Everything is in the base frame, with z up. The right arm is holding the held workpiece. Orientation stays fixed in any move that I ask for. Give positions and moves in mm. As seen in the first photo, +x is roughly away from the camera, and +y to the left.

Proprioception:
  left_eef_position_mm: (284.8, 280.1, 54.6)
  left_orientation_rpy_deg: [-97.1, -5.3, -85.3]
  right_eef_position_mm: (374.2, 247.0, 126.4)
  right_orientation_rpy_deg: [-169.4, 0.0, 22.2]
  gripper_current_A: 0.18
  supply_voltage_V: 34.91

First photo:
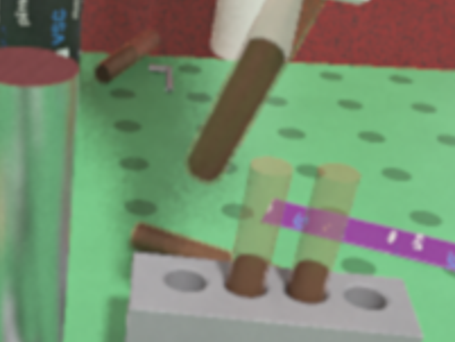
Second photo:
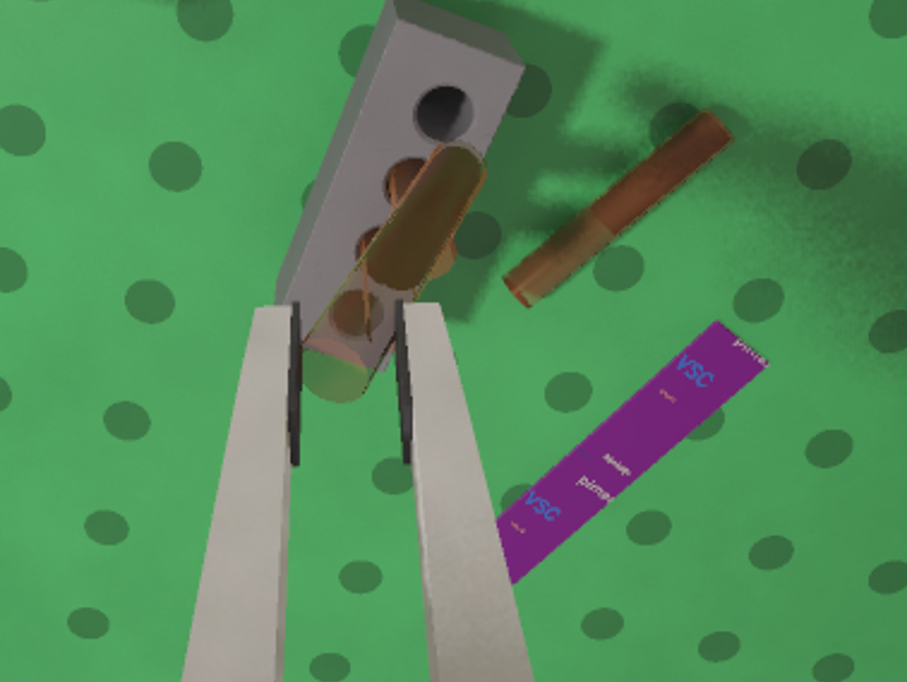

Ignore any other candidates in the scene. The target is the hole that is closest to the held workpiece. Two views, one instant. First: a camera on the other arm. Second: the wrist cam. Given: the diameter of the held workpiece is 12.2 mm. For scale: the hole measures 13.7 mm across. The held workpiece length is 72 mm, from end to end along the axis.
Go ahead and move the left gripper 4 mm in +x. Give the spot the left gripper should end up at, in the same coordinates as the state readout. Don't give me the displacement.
(288.8, 280.1, 54.6)
